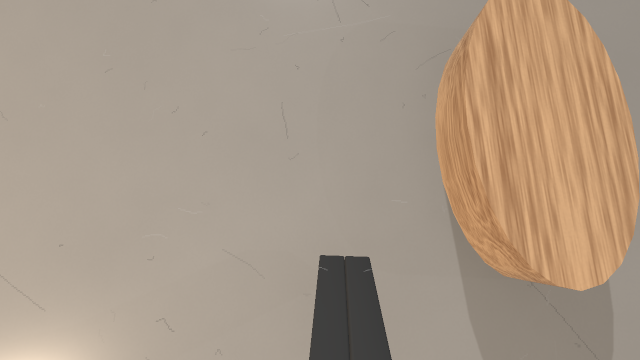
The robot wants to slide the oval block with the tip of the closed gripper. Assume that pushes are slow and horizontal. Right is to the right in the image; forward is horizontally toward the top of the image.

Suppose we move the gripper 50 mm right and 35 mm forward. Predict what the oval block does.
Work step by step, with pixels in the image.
The push goes from (343, 270) to (488, 162).
In the image, it goes mostly right.
The center of mass is at (523, 135). Projected to the push's height, it's at (518, 137).
The push's line passes through the center of mass.
Pushing right, through the center of mass, slides it with almost no turn.
Answer: It slides along with almost no turn.

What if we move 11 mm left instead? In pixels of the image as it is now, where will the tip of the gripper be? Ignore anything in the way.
(308, 270)

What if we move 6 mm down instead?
(342, 269)

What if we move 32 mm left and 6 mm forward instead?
(243, 252)
